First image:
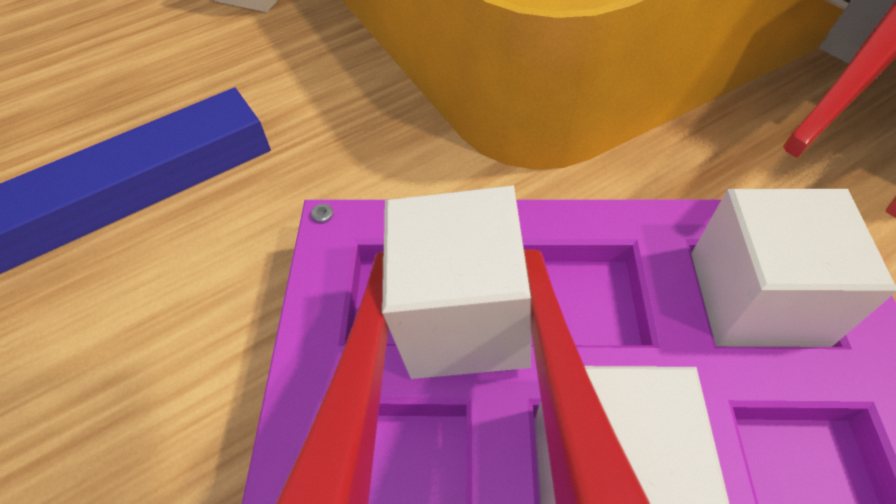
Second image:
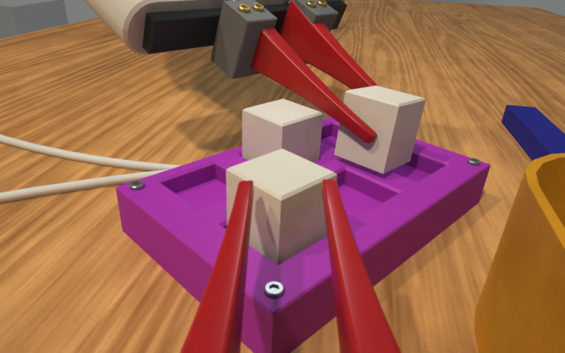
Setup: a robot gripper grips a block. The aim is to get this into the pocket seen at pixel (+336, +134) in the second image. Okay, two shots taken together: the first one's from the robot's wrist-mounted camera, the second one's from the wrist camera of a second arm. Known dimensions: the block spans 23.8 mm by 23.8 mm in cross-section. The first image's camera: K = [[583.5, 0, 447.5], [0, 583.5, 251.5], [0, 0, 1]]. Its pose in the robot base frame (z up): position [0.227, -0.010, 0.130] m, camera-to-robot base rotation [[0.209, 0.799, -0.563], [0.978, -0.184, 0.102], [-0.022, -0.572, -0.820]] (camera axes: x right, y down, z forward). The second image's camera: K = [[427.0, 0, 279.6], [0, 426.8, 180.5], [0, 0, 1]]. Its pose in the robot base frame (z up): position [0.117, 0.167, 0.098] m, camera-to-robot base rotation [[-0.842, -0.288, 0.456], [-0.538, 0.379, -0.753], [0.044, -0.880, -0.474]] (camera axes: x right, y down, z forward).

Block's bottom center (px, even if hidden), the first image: [467, 322]
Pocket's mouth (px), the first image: [396, 469]
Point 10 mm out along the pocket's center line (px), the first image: [390, 454]
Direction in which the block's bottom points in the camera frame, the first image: [0.12, 0.57, 0.81]
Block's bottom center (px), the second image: [372, 159]
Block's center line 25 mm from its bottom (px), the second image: [384, 102]
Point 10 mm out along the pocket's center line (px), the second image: [338, 115]
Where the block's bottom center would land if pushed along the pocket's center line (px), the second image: [371, 162]
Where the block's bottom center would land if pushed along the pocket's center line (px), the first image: [467, 325]

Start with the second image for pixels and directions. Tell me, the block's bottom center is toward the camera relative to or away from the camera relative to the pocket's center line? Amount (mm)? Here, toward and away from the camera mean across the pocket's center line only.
Toward, 27 mm

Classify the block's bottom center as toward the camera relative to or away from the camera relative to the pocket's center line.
Toward

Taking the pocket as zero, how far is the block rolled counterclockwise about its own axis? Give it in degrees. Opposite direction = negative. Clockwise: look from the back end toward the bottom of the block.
4

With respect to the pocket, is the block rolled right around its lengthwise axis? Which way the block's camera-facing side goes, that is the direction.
Yes

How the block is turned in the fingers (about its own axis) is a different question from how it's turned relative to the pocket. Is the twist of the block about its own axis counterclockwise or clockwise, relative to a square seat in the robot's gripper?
Counterclockwise

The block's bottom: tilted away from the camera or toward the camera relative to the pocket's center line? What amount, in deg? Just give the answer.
Toward, 5°

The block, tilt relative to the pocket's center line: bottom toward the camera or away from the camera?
Toward

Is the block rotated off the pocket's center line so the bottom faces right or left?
Left

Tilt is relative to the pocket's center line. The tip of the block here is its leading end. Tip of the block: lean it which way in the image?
Right

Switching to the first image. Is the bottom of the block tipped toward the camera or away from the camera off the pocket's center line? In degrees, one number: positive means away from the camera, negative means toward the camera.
-1
